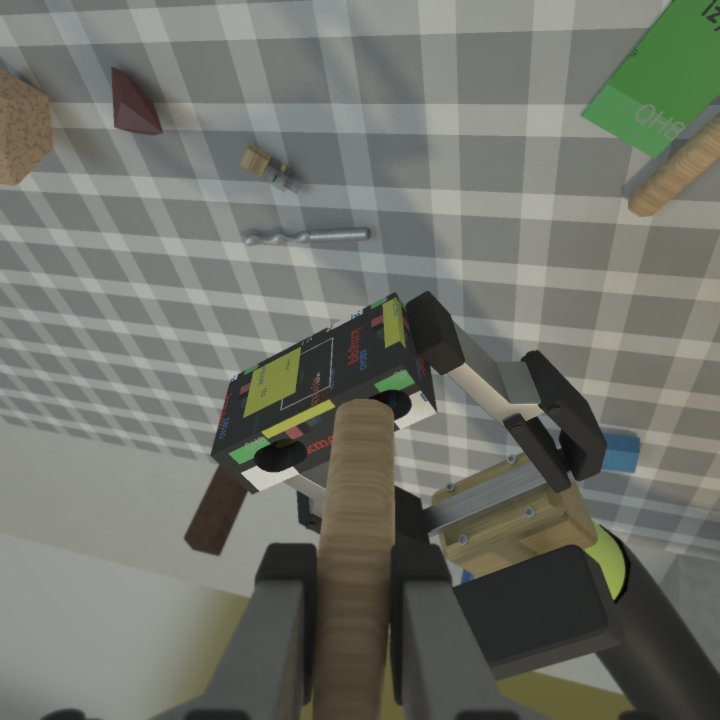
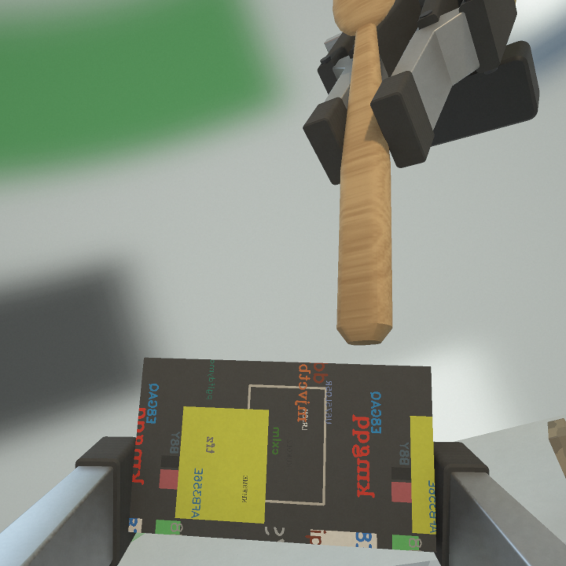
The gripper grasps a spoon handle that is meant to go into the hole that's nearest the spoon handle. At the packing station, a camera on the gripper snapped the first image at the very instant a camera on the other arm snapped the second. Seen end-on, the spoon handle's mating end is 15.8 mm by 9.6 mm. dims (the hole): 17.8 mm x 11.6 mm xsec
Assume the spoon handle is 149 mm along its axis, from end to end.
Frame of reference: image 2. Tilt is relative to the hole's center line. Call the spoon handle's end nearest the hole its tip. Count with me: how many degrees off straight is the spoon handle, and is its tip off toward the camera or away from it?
6 degrees, toward the camera.

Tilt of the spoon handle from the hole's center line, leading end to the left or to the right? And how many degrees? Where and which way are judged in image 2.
0°

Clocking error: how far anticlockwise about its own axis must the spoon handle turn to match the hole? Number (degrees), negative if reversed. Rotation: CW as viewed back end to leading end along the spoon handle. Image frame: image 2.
32

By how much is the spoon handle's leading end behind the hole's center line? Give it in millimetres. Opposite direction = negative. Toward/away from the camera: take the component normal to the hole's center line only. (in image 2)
8.0

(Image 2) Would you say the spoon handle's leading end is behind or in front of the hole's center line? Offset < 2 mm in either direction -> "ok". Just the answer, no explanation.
Behind
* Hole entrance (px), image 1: (382, 409)
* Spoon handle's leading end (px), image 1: (365, 407)
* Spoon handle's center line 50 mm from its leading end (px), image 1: (356, 548)
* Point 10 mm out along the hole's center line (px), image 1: (383, 433)
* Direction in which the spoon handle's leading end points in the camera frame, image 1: [0.04, -0.51, 0.86]
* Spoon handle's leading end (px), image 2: (364, 342)
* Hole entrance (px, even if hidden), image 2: (370, 366)
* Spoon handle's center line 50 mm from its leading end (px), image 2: (365, 180)
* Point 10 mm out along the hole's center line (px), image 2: (370, 326)
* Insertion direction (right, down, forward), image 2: [-0.04, 0.98, -0.21]
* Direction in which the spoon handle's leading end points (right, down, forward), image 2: [-0.06, 0.95, -0.32]
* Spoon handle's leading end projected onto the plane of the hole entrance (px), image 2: (364, 367)
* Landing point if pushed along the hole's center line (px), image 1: (365, 392)

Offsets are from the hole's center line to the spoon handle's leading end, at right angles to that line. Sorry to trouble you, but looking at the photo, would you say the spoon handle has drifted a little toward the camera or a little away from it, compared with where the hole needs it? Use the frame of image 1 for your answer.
toward

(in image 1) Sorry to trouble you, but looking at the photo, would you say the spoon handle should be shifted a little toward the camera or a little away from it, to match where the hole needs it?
away
